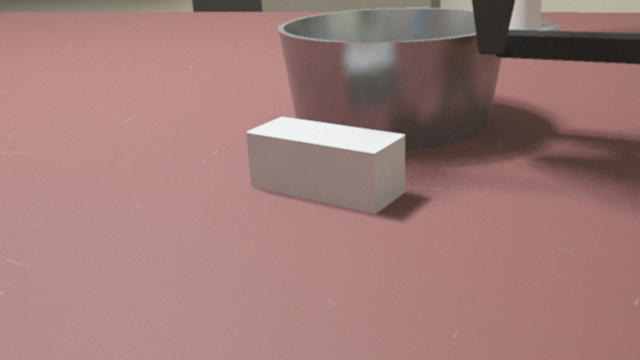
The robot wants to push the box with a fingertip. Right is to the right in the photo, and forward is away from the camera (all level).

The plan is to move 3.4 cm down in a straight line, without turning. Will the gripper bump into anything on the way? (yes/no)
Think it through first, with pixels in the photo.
Path of the gripper's tip: [490, 52] to [488, 109]
Height above the table: 6.0 cm to 2.6 cm
After 0.7 cm, a finger hits the pan at [475, 34].
Answer: yes
